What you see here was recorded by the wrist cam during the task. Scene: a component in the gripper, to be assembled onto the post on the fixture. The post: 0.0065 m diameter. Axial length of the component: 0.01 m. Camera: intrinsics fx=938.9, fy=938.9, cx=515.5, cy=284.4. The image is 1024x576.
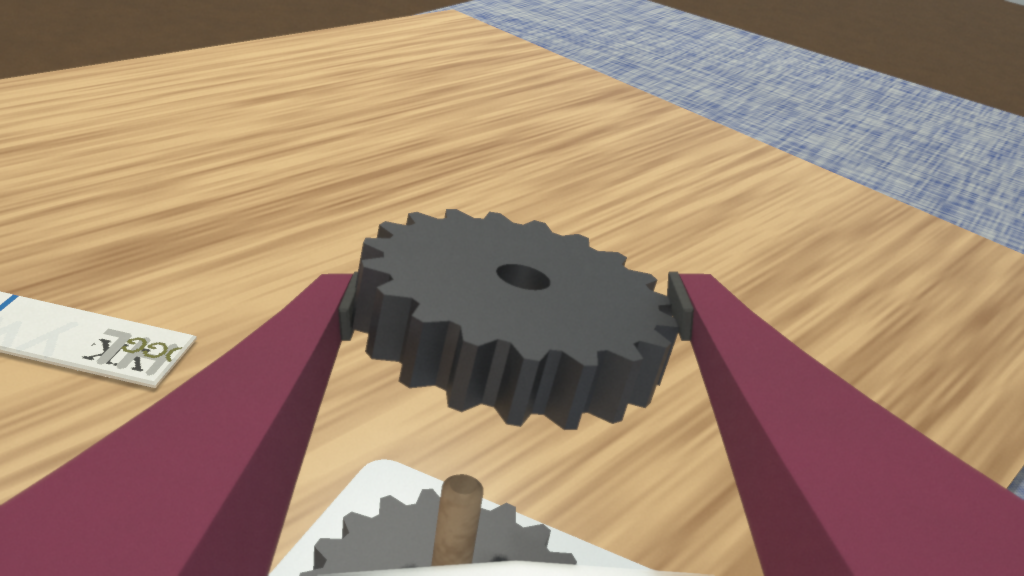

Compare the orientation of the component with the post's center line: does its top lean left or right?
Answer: Right
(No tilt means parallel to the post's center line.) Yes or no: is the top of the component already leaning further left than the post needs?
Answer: no
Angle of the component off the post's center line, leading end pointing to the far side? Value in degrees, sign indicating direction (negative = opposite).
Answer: -7
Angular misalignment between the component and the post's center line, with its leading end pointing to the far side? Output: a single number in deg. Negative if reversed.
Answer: -7
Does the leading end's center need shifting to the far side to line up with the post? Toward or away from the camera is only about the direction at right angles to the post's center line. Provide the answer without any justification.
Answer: No
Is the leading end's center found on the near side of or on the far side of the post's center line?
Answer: Far side
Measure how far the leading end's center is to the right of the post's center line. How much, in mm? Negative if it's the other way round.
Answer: 3
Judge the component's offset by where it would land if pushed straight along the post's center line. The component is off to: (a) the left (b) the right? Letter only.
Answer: b
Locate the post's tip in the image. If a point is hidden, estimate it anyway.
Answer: x=463, y=484
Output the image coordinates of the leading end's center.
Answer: x=508, y=335
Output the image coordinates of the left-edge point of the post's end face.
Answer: x=449, y=481
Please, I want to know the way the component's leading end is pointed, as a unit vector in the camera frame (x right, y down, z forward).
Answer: [-0.23, 0.88, 0.42]
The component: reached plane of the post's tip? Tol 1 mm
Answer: No
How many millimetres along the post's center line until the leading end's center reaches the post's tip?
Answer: 17 mm
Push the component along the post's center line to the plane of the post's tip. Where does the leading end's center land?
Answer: x=494, y=419
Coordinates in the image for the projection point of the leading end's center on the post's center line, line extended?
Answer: x=476, y=395
